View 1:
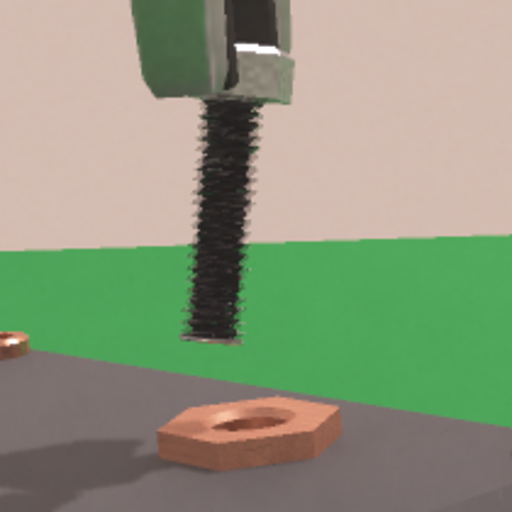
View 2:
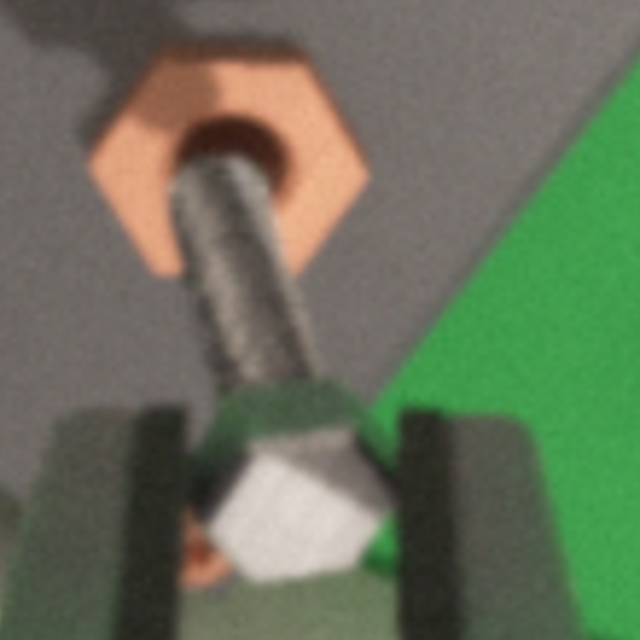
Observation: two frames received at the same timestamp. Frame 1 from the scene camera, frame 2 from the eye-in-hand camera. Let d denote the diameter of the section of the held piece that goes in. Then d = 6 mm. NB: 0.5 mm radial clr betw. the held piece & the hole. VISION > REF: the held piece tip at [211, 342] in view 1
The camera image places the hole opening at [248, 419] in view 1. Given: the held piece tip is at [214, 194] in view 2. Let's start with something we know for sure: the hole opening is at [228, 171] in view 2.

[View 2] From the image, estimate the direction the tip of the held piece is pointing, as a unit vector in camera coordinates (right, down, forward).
[-0.24, -0.49, 0.84]
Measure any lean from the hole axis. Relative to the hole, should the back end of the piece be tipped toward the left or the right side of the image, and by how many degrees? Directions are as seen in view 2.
Toward the left side, 12 degrees
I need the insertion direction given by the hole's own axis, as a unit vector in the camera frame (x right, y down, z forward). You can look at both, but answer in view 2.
[-0.04, -0.38, 0.92]
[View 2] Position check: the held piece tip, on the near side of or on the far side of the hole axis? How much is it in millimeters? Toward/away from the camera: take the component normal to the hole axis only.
2.6 mm to the near side
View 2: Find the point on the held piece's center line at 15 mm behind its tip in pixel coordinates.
[262, 366]
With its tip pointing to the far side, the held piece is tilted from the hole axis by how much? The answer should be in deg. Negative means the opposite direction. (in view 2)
-6
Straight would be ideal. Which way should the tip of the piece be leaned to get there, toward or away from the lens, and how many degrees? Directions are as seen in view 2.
Away from the lens, 6°
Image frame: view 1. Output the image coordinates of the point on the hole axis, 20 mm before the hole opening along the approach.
[228, 196]
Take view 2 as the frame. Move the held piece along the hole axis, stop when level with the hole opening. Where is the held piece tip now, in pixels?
[219, 132]
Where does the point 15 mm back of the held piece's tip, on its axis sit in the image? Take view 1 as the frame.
[225, 173]
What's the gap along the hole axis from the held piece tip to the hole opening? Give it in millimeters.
7.2 mm
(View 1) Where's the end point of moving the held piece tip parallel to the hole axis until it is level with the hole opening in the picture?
[218, 421]
